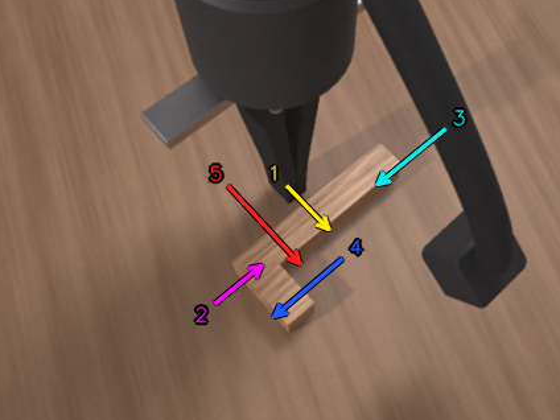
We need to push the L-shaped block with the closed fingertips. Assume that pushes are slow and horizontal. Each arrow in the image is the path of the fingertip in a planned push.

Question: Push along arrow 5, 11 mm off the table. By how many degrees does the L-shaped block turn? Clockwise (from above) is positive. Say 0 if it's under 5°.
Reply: -27
